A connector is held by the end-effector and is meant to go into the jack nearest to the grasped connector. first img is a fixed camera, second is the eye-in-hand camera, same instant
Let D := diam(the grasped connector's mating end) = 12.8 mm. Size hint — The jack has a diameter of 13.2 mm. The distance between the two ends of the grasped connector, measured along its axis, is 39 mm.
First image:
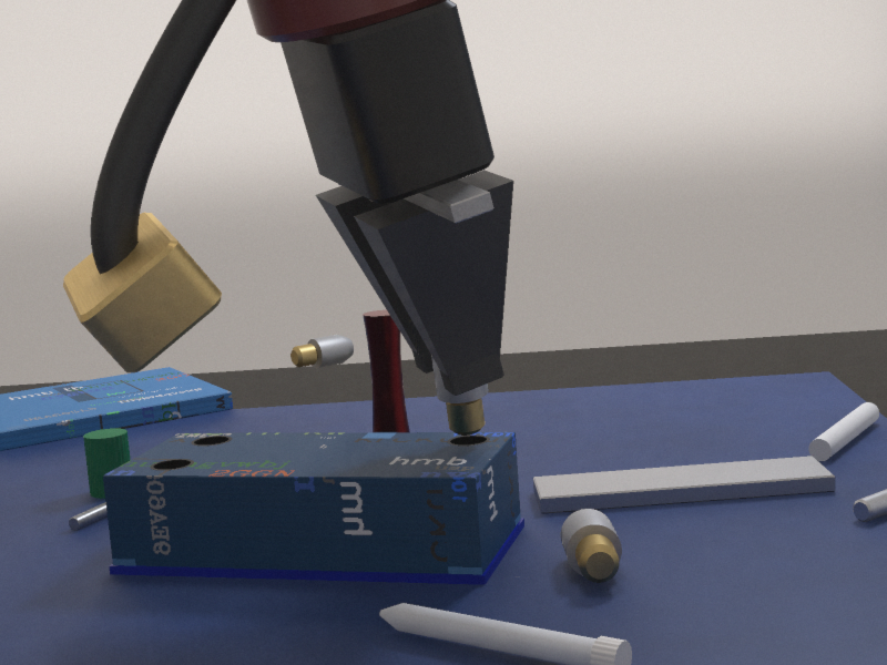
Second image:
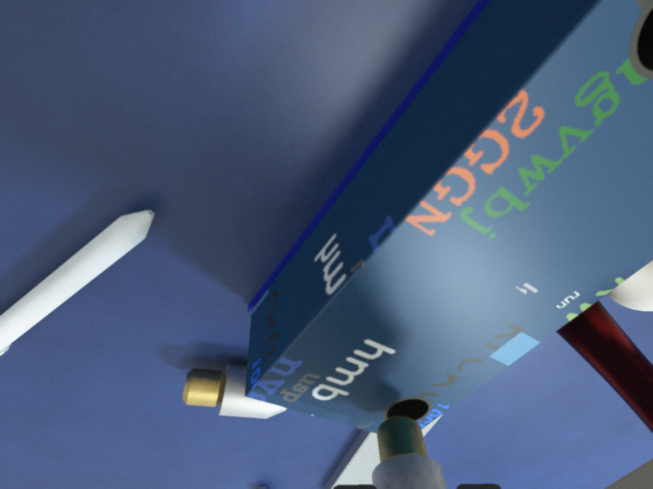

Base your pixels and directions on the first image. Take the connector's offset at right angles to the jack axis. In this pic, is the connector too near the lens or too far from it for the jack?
Too near

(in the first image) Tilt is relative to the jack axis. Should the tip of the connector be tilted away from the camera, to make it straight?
No

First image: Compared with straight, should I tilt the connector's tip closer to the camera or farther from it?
Closer to the camera.

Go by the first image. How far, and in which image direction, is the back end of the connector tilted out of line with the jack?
3.5° to the left

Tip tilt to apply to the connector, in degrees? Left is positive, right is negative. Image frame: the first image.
+3.5°
